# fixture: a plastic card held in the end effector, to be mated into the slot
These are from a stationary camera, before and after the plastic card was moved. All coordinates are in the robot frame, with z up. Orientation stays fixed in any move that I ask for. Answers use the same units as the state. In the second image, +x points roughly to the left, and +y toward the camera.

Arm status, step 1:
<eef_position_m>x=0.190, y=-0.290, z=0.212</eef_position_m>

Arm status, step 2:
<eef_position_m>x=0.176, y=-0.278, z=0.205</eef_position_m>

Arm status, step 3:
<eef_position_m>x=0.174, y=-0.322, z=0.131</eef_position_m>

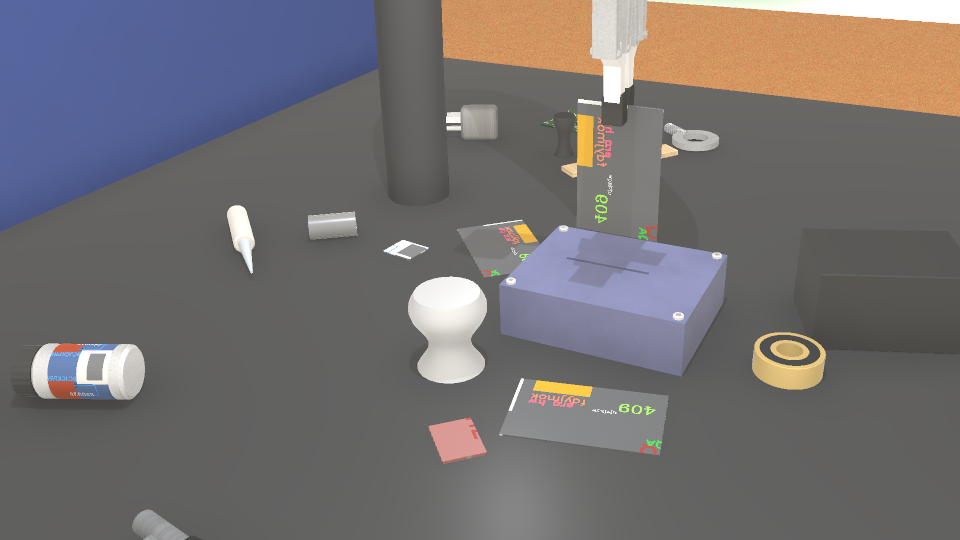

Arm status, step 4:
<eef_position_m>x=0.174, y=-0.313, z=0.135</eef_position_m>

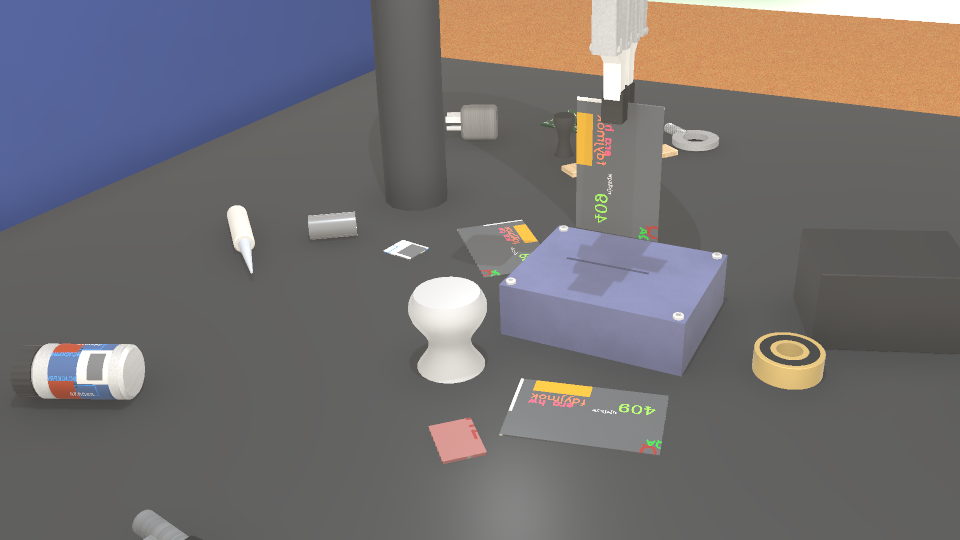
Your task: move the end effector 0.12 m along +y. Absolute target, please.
x=0.174, y=-0.193, z=0.135
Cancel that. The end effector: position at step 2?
x=0.176, y=-0.278, z=0.205
